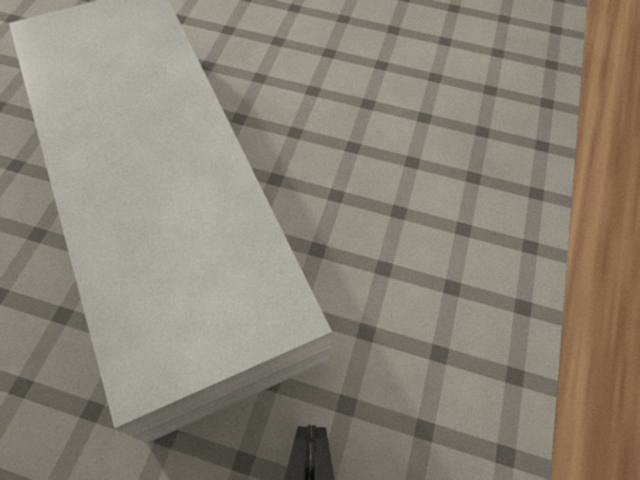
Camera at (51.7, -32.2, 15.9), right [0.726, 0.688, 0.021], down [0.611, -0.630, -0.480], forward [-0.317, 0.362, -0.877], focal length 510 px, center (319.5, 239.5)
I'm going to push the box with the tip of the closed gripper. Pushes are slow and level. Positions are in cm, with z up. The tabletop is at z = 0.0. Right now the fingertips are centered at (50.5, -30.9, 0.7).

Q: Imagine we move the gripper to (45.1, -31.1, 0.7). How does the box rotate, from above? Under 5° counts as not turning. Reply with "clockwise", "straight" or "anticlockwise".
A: clockwise

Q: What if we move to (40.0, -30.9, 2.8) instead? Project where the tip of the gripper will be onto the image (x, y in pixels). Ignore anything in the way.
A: (67, 187)
